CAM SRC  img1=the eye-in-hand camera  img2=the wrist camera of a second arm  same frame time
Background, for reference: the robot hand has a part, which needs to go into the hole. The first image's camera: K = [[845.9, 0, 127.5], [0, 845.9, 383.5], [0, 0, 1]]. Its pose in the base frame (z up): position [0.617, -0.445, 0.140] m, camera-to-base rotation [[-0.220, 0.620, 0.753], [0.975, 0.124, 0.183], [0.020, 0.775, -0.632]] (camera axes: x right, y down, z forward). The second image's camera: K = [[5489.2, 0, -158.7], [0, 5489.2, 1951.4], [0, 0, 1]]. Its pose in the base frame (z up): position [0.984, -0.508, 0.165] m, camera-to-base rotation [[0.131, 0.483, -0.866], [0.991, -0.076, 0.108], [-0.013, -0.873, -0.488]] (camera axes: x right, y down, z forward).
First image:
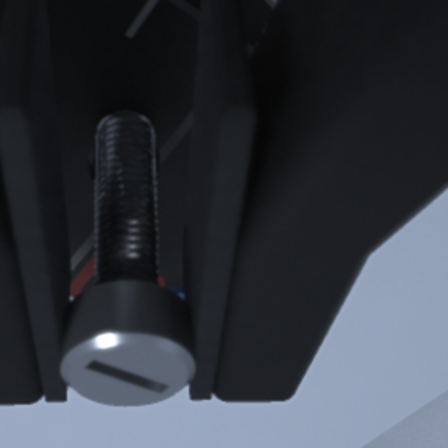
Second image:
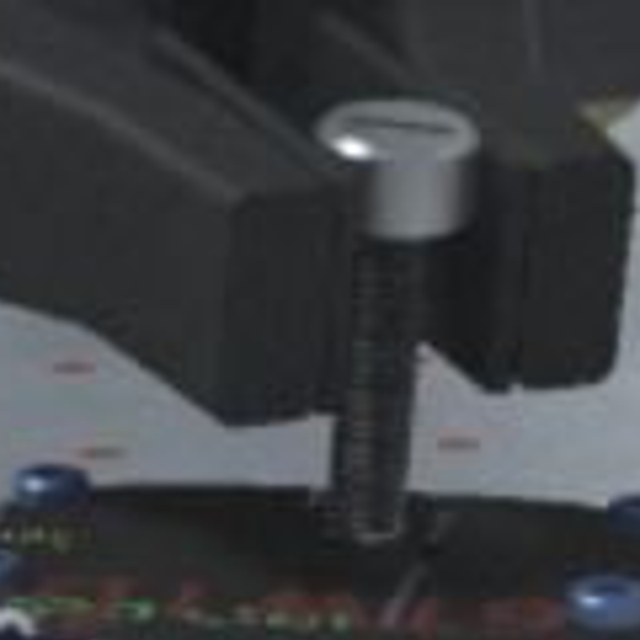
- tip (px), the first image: (124, 131)
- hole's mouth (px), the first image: (124, 164)
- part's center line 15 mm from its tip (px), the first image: (126, 270)
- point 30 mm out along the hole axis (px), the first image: (132, 439)
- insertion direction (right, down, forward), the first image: [-0.02, -0.78, 0.63]
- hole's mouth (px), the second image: (387, 551)
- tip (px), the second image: (363, 528)
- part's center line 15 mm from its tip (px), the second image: (384, 286)
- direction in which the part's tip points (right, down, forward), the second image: [-0.03, 0.80, 0.60]
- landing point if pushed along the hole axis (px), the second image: (362, 536)
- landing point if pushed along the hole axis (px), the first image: (124, 128)
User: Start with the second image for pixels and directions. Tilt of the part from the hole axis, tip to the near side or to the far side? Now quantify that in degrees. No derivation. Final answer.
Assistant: far side, 8 degrees
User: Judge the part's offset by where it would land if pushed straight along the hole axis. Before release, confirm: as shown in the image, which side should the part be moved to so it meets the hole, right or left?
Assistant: Right
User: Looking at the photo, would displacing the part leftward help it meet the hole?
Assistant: No
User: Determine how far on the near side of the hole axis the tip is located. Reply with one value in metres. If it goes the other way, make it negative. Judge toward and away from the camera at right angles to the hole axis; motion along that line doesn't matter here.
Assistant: -0.0033
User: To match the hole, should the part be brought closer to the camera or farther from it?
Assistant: Closer
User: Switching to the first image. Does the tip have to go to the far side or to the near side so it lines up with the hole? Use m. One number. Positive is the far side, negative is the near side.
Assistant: 0.0037
